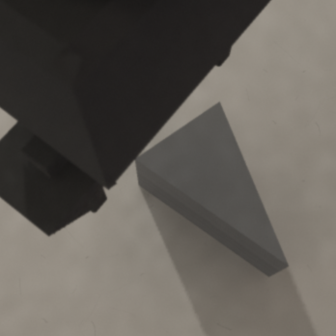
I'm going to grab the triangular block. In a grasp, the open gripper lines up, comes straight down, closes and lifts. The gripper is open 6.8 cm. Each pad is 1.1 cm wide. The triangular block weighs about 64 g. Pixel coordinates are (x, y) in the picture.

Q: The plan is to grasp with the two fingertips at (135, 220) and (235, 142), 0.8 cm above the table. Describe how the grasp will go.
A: It's held firmly, and lifts cleanly.
